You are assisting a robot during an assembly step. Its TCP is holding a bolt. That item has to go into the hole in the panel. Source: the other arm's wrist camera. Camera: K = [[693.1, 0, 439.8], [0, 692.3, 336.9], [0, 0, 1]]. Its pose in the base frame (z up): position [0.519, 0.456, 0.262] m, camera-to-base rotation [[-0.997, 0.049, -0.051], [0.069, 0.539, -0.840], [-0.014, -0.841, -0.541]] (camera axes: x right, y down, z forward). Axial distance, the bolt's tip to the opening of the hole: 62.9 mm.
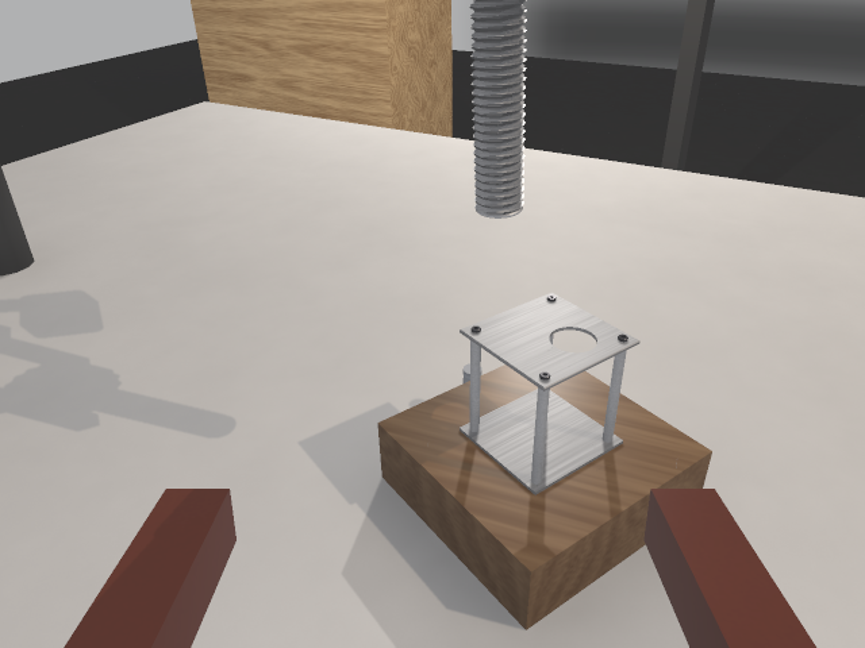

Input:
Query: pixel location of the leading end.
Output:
[499, 209]
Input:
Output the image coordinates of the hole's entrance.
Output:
[573, 339]
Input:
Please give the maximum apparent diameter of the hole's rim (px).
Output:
48 px
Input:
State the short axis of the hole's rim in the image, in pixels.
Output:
25 px
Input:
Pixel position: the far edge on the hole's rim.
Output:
[572, 327]
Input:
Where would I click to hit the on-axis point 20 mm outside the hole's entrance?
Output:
[577, 300]
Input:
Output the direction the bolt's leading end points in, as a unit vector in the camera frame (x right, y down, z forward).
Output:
[0.05, 0.83, 0.55]
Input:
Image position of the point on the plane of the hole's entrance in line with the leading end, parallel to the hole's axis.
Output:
[494, 340]
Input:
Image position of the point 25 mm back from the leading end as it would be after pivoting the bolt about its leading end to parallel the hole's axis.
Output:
[501, 147]
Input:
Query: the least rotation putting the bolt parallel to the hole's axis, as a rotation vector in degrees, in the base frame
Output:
[1, -2, 0]
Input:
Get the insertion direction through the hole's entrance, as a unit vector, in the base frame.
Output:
[0.00, 0.00, -1.00]
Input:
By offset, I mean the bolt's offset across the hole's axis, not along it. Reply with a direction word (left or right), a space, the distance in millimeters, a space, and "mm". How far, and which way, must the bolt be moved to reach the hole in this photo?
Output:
right 35.0 mm
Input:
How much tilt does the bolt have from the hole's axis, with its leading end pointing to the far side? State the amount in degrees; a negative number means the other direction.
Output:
1.3
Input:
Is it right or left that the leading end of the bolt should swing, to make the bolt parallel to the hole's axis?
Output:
Left
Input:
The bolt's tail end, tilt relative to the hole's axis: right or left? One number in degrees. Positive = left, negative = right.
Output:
2.0
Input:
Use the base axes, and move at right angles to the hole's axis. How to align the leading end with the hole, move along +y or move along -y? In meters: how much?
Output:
+y, 0.0026 m
